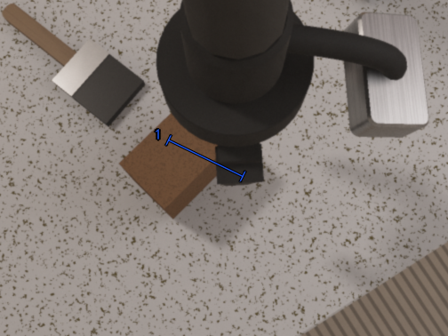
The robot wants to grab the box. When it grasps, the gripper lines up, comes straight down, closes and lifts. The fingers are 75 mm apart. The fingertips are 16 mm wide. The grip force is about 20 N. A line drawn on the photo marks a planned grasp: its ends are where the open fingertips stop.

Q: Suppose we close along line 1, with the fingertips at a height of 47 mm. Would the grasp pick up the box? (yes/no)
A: no
